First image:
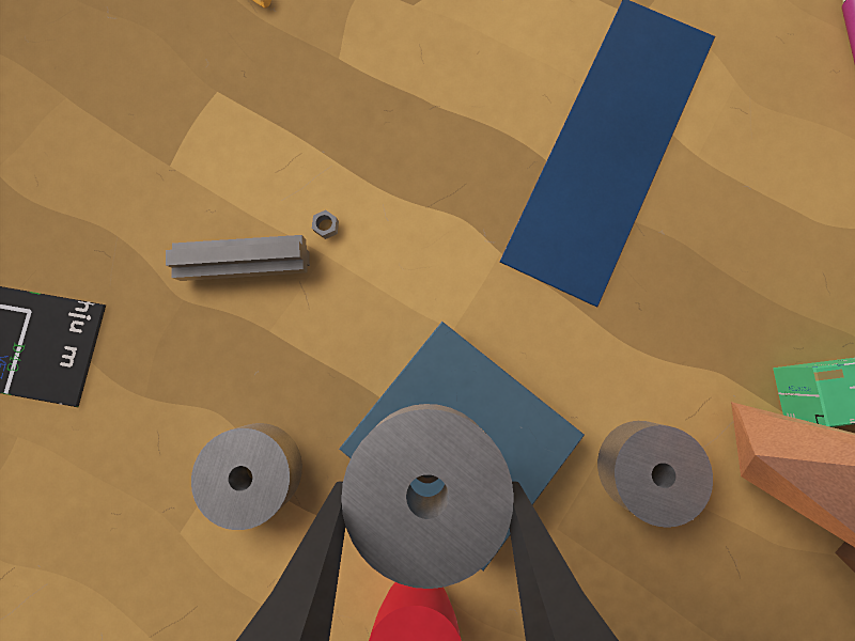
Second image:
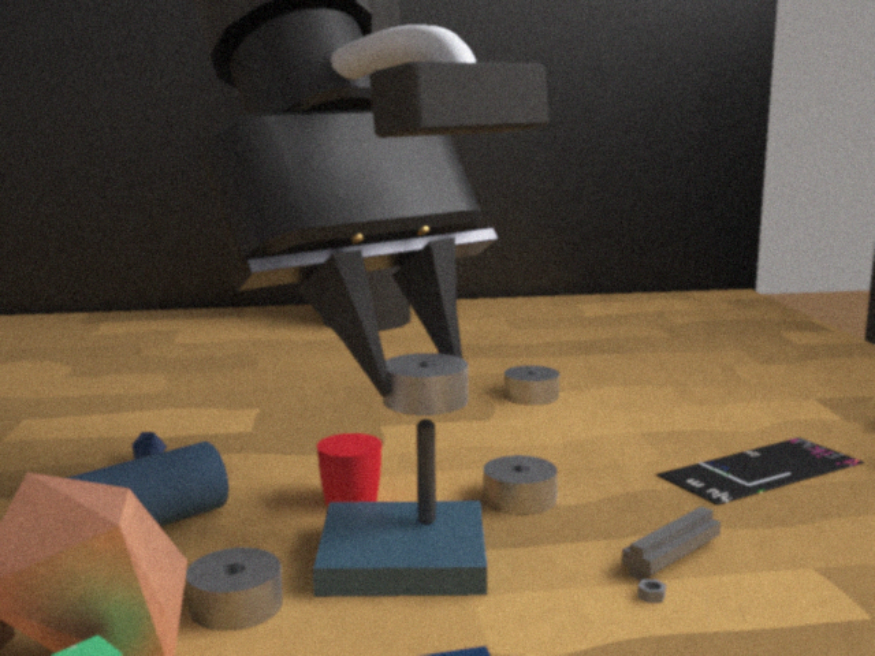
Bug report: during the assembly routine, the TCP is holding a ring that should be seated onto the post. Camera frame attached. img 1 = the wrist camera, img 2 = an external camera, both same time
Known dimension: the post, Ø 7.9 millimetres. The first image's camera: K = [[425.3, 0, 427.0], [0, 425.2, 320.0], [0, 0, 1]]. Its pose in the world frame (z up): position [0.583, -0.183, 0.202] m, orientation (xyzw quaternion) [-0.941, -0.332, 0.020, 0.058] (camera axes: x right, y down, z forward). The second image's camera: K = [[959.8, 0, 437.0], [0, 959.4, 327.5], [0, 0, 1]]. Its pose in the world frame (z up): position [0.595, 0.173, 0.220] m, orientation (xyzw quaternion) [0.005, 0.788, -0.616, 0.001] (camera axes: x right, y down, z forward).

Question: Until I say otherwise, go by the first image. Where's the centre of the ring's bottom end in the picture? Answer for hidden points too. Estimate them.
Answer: (427, 477)
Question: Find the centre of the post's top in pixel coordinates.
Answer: (427, 469)
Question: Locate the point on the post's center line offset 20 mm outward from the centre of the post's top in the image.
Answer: (427, 490)
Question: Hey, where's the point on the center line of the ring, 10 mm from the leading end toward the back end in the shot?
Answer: (427, 489)
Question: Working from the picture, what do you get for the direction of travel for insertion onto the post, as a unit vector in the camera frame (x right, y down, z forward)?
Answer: [0.00, 0.12, 0.99]
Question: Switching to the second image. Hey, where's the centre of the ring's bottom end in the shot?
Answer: (425, 401)
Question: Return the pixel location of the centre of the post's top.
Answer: (425, 420)
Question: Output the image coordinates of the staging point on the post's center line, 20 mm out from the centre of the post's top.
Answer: (425, 374)
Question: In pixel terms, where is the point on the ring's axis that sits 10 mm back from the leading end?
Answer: (425, 378)
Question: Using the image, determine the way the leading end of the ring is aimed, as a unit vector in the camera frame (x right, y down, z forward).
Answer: [0.01, 0.97, 0.24]
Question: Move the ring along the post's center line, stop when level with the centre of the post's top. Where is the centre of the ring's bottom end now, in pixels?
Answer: (425, 420)
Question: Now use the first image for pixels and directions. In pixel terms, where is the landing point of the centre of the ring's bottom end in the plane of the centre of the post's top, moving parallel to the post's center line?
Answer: (427, 470)
